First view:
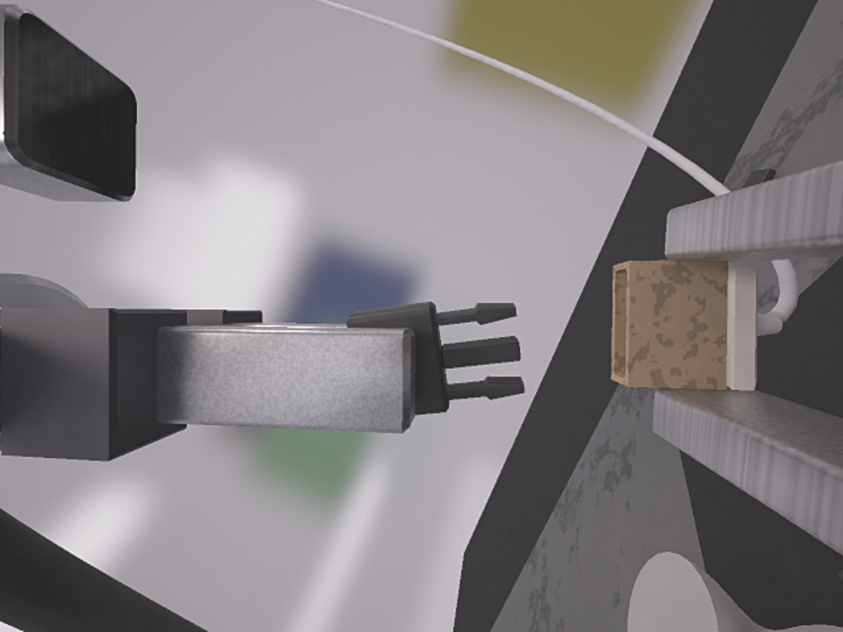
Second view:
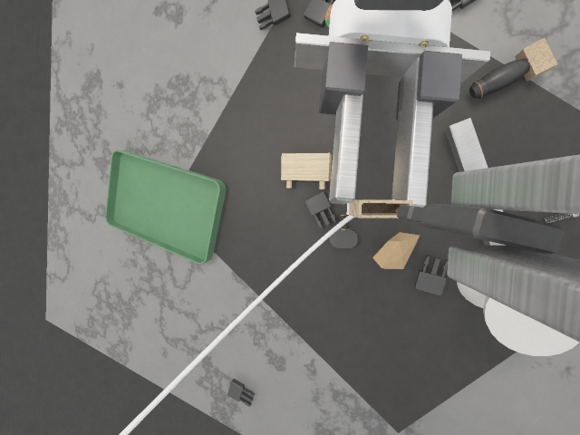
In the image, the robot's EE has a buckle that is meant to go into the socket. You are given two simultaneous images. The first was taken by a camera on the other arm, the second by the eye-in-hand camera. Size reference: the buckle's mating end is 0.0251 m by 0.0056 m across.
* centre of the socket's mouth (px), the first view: (620, 323)
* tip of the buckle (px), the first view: (519, 347)
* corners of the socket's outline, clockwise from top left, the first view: (615, 271), (626, 268), (625, 379), (613, 374)
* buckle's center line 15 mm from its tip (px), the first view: (460, 354)
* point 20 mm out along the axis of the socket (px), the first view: (535, 322)
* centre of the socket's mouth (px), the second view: (385, 209)
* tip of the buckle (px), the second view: (421, 216)
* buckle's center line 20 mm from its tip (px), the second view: (457, 222)
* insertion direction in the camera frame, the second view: [-0.01, -0.08, 1.00]
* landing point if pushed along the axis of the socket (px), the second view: (397, 212)
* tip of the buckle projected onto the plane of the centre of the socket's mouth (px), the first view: (616, 349)
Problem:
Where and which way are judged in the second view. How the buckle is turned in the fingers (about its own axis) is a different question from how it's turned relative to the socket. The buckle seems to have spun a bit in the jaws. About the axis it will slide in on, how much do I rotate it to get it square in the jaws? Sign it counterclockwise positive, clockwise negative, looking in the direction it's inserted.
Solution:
12°
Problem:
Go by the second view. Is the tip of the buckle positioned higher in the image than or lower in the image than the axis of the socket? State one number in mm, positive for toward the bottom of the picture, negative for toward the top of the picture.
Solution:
+1.1
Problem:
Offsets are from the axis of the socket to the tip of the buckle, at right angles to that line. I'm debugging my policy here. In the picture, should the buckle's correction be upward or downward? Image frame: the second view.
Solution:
Upward
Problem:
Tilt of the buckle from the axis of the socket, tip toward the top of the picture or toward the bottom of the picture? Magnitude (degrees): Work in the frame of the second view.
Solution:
1° up
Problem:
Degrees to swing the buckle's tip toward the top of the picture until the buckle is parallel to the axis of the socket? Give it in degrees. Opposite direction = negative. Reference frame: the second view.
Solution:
-1
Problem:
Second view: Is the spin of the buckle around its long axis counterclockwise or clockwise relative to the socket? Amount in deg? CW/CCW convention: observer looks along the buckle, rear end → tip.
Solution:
12° clockwise
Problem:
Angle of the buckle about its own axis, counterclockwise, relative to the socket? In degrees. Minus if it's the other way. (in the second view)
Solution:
-12
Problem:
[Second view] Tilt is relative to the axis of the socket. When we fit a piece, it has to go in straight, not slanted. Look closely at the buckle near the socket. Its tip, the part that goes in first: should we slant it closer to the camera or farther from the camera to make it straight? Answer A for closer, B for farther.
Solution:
B
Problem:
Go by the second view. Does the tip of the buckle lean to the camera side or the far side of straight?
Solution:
It leans to the camera side, by 8°.
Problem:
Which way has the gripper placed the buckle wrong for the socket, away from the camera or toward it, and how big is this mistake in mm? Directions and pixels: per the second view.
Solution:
Away from the camera, 6.8 mm.
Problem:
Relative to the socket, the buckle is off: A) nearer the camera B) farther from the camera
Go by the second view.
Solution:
B
